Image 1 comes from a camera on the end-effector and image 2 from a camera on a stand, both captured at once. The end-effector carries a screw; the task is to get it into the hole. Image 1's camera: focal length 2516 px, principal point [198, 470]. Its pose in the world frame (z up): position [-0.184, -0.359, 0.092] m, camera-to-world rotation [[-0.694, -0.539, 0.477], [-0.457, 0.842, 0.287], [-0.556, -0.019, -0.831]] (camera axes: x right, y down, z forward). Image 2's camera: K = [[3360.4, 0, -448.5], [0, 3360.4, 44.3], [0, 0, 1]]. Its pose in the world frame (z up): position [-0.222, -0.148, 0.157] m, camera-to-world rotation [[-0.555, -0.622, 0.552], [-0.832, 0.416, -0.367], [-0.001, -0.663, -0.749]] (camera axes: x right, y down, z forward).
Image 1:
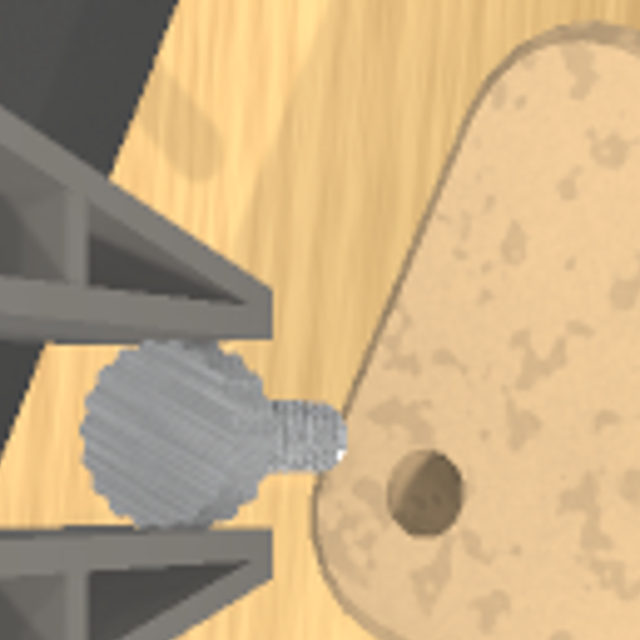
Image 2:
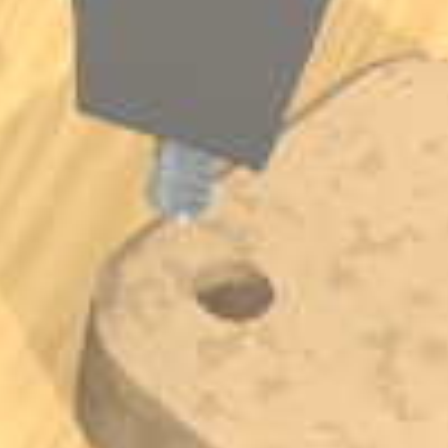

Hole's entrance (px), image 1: [424, 493]
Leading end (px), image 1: [318, 437]
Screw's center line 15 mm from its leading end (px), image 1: [222, 435]
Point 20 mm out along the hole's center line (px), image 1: [299, 490]
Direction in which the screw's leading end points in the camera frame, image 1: [0.54, 0.00, 0.84]
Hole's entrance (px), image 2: [233, 290]
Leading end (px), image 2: [176, 198]
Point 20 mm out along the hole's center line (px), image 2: [266, 153]
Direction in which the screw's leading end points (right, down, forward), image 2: [0.00, 0.65, 0.76]
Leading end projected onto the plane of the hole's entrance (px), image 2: [169, 229]
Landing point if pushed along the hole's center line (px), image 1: [347, 439]

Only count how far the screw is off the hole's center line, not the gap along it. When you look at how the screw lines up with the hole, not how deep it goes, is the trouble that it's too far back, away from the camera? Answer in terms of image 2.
Yes

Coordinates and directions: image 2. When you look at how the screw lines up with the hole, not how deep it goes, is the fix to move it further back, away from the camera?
No
